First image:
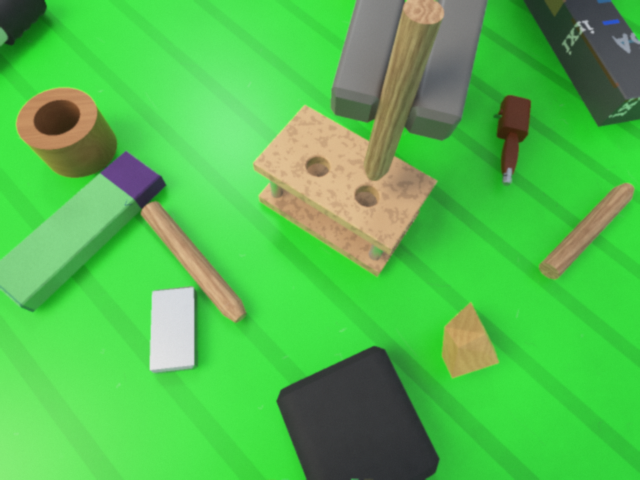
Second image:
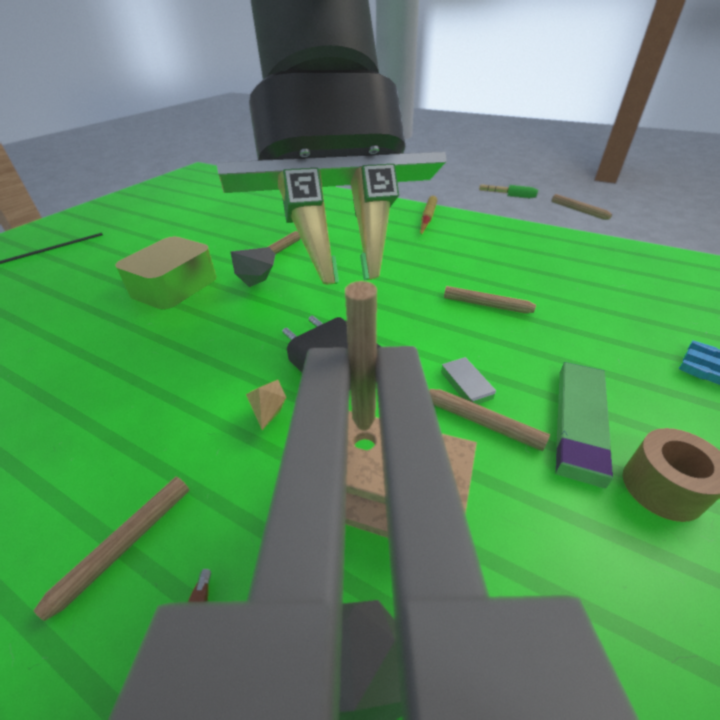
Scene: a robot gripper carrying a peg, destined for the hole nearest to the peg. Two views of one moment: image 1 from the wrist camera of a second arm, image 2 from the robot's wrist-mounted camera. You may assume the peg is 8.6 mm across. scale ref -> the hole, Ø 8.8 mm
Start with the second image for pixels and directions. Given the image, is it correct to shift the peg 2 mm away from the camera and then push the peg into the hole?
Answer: Not yet. Tilt the peg's tail end 3 degrees away from the camera, pivoting on its tip. Then make that move, and push it straight in.
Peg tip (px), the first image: [373, 174]
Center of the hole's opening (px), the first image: [367, 195]
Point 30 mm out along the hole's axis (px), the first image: [382, 145]
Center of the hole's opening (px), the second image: [364, 440]
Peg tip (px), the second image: [363, 424]
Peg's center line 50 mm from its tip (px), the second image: [361, 318]
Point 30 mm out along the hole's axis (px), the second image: [363, 386]
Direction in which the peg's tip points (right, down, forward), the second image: [0.02, 0.71, 0.70]
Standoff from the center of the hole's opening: 11 mm
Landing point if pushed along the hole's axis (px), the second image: [364, 443]
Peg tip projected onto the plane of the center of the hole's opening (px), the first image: [368, 191]
